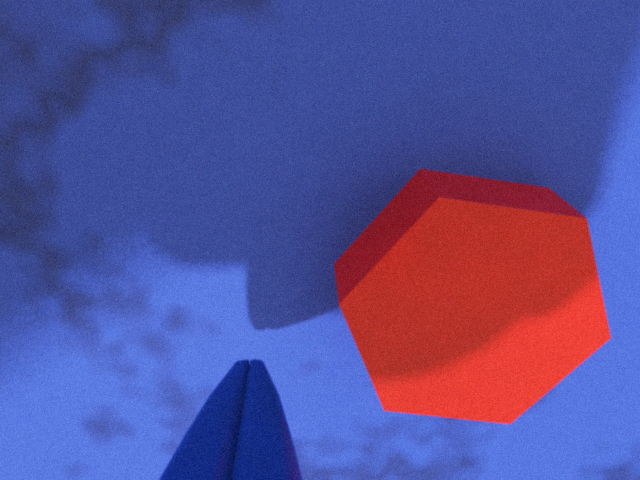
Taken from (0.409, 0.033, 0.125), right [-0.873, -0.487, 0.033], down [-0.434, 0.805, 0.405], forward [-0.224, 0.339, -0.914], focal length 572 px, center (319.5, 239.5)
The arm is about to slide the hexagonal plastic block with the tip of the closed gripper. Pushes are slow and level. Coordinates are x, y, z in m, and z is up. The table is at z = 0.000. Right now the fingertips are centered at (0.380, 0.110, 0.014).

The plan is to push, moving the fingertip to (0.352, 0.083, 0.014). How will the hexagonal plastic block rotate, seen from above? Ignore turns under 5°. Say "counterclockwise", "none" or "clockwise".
none

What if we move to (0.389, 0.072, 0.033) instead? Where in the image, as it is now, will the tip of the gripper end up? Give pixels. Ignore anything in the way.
(291, 252)

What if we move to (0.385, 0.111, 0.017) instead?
(226, 367)
